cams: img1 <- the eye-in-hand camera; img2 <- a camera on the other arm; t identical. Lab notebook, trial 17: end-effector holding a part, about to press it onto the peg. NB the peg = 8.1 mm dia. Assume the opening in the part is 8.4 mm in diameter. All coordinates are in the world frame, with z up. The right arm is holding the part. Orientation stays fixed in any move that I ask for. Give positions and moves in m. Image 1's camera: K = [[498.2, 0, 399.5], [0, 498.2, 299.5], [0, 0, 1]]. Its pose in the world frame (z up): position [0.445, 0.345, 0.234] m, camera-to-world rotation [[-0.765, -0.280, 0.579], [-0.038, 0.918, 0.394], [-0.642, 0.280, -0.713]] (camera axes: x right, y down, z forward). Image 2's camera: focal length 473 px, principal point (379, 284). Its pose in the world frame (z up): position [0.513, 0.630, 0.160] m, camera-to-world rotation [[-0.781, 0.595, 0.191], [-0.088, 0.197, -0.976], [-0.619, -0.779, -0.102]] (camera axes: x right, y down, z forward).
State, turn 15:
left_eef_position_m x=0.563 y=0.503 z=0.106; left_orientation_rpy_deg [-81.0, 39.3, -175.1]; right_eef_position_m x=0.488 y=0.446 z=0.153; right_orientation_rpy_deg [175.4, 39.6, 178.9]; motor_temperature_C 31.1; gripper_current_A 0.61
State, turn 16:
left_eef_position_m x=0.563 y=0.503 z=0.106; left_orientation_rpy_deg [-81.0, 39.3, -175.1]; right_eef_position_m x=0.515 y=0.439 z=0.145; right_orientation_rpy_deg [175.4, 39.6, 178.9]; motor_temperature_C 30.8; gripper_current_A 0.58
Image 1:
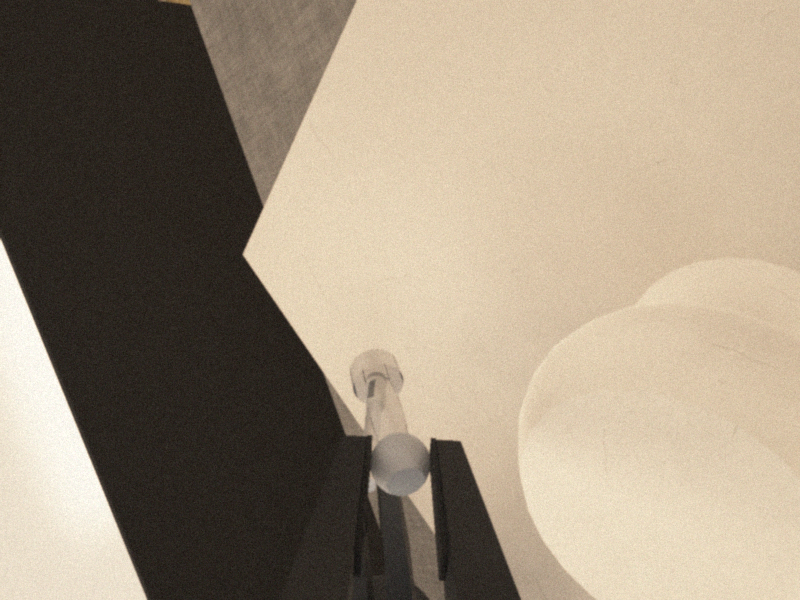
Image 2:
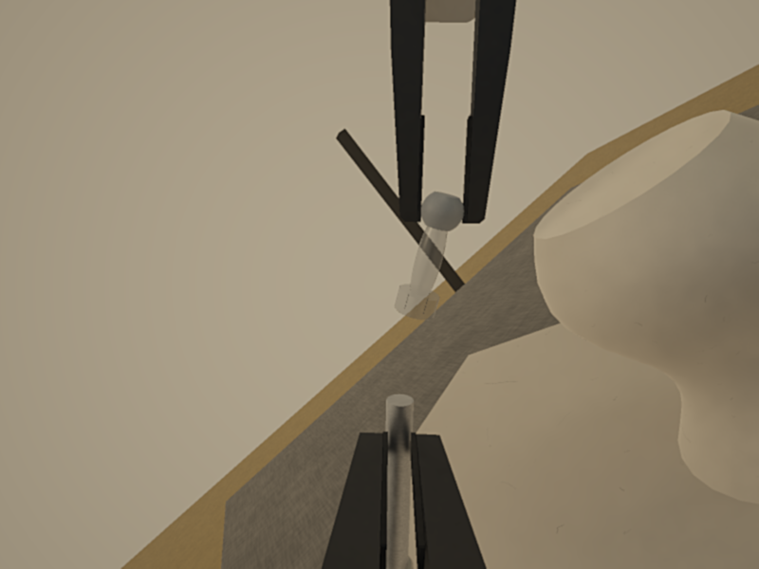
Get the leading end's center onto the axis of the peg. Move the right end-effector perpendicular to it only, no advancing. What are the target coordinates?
x=0.517 y=0.502 z=0.147

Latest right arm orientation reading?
[175.4, 39.6, 178.9]

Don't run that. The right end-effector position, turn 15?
x=0.488 y=0.446 z=0.153

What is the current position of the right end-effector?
x=0.515 y=0.439 z=0.145
